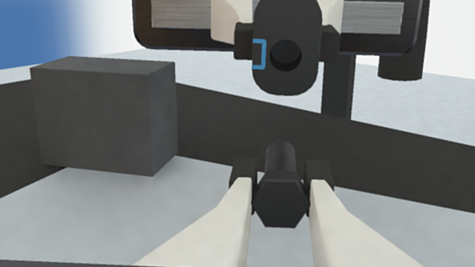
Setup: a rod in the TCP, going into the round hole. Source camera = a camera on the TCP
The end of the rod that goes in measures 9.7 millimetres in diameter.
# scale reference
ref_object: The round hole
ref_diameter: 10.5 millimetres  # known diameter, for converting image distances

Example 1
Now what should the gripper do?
Tilt the rod's rear end 4.8 degrees away from the camera, pivoting on its tip. Shift the rod 33 mm towards the camera. Then slide it straight in.
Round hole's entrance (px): (285, 55)
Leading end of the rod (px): (280, 153)
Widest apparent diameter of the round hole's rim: 32 px
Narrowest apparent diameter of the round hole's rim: 32 px
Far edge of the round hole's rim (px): (284, 71)
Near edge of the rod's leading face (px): (281, 139)
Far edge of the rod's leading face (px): (279, 166)
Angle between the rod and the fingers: 1.2 degrees
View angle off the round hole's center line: 12.2 degrees
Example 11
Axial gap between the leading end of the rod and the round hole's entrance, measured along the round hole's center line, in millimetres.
Can't tell exactly when looking along the axis: about 0 to 7 mm. A side view would help.
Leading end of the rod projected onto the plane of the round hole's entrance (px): (280, 148)
